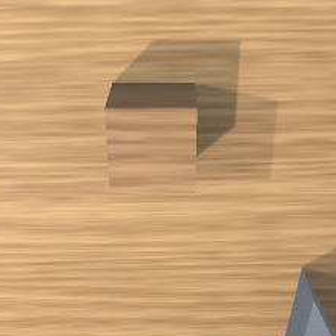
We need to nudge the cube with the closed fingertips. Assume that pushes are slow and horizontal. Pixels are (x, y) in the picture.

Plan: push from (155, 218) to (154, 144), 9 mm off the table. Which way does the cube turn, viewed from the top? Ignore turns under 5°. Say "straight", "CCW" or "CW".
straight
